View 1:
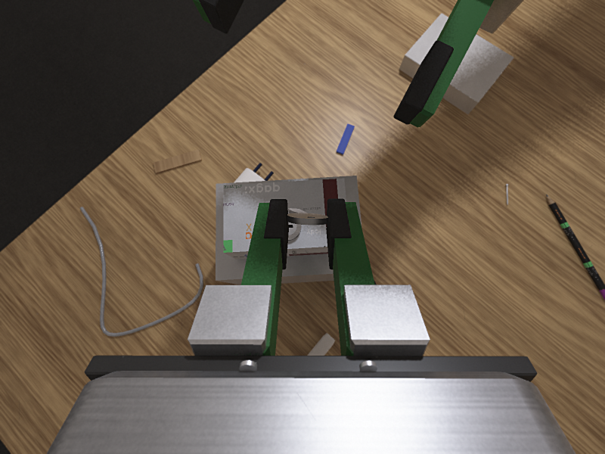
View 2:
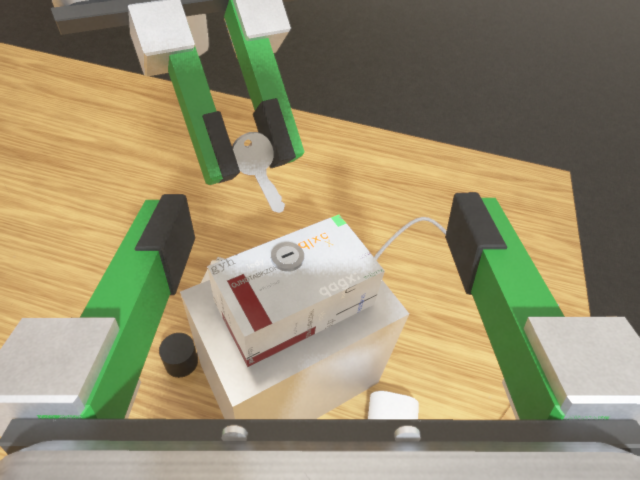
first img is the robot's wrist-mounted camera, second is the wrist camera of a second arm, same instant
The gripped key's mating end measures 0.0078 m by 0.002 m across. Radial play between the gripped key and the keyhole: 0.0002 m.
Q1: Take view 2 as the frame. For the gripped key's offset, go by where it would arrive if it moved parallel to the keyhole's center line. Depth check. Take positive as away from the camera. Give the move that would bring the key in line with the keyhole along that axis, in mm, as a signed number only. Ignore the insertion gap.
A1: +3
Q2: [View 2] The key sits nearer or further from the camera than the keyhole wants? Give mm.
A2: Nearer, 3 mm.
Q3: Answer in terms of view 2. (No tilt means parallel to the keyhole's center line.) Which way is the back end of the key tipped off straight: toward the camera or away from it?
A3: The back end is tipped away from the camera.
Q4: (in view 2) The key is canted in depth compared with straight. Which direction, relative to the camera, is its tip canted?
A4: Toward the camera
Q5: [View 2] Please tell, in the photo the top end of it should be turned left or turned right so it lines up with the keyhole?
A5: right
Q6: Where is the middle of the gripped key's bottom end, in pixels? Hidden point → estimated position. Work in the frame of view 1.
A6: [291, 209]
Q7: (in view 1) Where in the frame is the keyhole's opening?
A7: [287, 226]
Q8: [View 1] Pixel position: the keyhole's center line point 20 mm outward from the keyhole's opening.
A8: [285, 219]
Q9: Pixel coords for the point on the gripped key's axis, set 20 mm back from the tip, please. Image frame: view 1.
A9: [299, 214]
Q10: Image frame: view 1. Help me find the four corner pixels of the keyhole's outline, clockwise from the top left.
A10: [281, 225], [292, 224], [292, 227], [282, 228]
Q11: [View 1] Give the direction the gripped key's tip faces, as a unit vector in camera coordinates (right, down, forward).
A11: [-0.25, -0.17, 0.95]
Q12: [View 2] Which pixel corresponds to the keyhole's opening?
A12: [287, 254]
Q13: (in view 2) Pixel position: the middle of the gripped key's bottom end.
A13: [280, 211]
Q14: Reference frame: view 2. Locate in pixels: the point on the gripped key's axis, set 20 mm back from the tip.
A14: [265, 180]
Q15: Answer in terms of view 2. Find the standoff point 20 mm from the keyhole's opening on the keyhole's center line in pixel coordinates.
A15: [288, 233]
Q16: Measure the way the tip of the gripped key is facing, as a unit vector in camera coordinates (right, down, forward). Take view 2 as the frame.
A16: [0.35, 0.76, 0.55]
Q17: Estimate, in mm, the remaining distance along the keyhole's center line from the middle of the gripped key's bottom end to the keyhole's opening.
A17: 42 mm
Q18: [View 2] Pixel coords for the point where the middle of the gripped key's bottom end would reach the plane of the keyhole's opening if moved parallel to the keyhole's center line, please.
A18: [279, 258]
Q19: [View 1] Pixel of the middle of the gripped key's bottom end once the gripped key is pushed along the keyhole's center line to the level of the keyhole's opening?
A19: [294, 225]
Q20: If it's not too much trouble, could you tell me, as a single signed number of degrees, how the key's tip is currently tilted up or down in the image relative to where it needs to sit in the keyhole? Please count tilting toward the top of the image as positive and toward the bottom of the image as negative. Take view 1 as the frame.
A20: +22°
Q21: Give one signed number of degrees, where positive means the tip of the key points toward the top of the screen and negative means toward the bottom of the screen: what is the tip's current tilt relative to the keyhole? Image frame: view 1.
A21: 22
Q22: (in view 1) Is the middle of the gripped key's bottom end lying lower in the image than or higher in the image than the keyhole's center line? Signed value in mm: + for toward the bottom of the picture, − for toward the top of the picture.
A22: -1
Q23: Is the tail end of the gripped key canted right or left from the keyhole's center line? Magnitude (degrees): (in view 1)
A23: 15° right
